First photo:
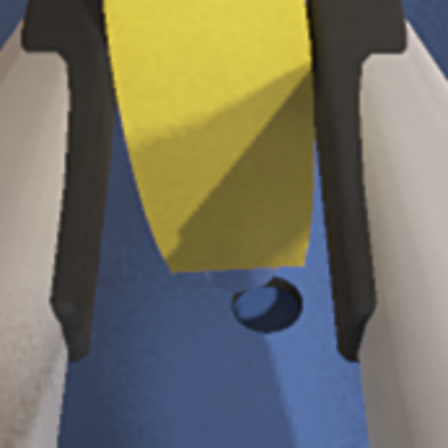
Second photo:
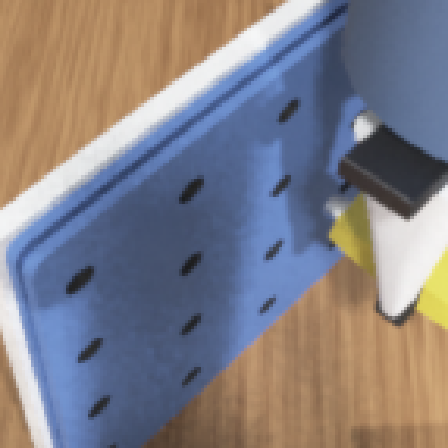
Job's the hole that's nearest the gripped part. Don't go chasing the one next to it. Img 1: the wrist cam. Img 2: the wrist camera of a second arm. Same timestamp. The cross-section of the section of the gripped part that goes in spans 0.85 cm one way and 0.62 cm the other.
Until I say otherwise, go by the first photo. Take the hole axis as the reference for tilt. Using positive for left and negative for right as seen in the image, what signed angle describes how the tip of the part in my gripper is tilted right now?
-6°

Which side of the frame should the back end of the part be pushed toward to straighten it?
Right

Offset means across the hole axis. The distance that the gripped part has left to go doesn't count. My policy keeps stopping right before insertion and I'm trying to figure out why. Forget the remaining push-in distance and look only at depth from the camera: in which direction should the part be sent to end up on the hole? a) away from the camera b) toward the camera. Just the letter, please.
a

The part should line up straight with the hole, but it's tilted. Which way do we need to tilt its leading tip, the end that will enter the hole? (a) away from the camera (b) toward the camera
a

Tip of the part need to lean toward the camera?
No

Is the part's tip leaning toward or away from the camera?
It's leaning toward the camera.

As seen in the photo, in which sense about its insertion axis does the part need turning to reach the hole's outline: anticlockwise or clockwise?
anticlockwise

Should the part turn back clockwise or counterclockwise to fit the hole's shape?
counterclockwise

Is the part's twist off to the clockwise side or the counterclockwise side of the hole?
clockwise

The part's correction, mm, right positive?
3.5 mm

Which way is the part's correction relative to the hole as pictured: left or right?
Right

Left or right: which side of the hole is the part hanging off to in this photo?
left
